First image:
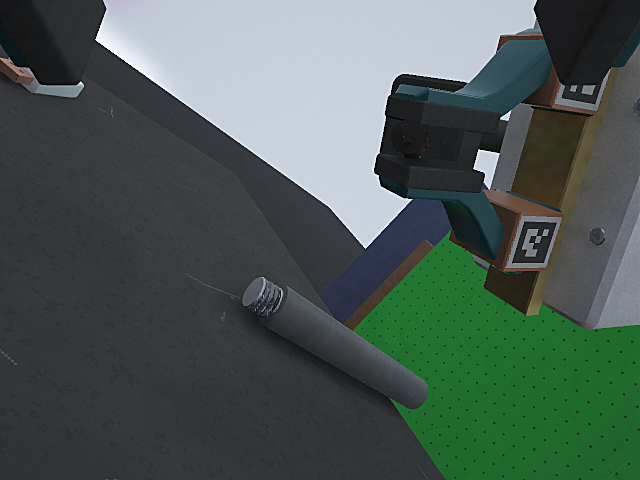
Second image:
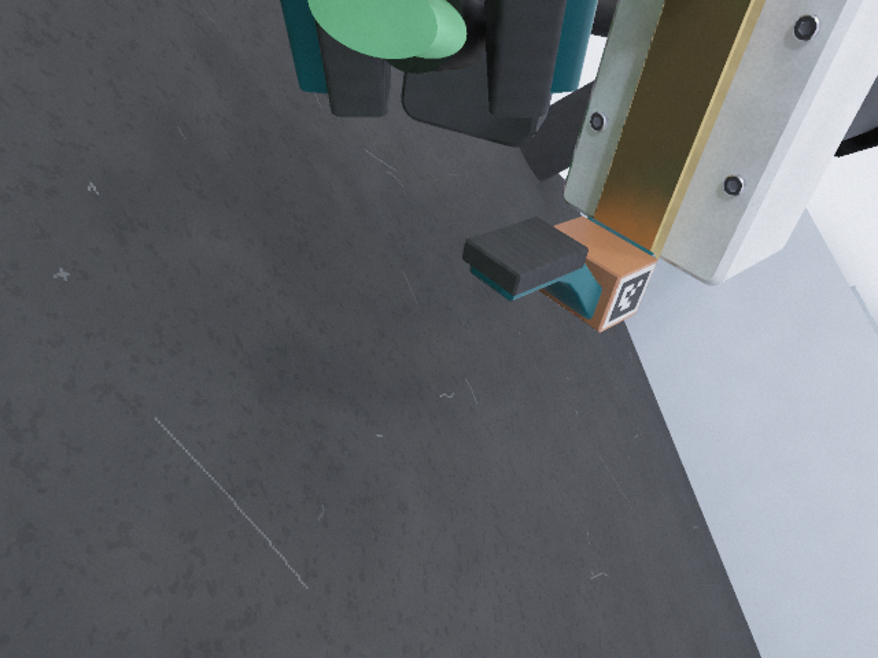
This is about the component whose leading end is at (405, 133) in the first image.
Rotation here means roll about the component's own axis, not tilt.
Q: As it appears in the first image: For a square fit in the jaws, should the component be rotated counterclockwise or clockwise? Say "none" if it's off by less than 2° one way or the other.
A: clockwise
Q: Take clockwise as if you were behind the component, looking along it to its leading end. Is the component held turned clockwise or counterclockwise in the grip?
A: clockwise
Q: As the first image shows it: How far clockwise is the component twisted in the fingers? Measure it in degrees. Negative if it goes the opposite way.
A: -18
